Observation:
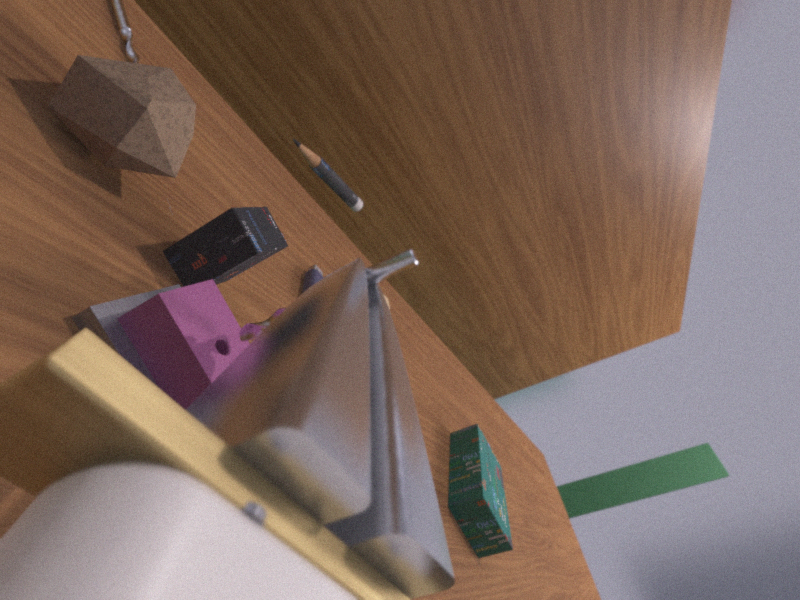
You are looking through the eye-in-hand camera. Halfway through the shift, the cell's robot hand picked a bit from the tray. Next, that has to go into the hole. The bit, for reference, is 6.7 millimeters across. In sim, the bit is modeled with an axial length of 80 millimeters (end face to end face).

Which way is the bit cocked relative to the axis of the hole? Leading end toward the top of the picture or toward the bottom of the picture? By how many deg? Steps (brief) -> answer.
Leading end at (242, 334)
50 mm back along its center line: (344, 288)
If it were straight, that would be at (343, 283)
The difference has a component of 4.7 px toward the bottom of the picture
At about 2.66 px/mm, that's 4.7 / 2.66 = 1.8 mm
Its tail end leans asin(1.8 / 50) = 2° that way, so its leading end points toward the top of the picture
Answer: Up, 2 deg
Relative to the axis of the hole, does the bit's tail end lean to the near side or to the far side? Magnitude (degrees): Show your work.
If it were straight, the bit would be seen about 53° from end-on
It's seen about 52° from end-on
Its tail end leans 53 - 52 = 1° to the near side, so its leading end points to the far side
Answer: Near side, 1 deg
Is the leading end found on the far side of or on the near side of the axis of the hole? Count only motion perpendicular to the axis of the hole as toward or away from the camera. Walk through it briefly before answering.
Leading end at (242, 334), hole at (223, 346)
Gap along the axis ≈ 7.1 mm
Pushed straight in, it lands at (229, 341)
Its miss has a component of 8.0 px to the far side
Scale that way ≈ 1.66 px/mm
Offset = 8.0 / 1.66 = 4.8 mm
Answer: Far side
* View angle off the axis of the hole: 50 deg
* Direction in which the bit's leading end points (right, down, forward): [-0.88, 0.37, 0.29]
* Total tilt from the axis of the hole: 3 deg
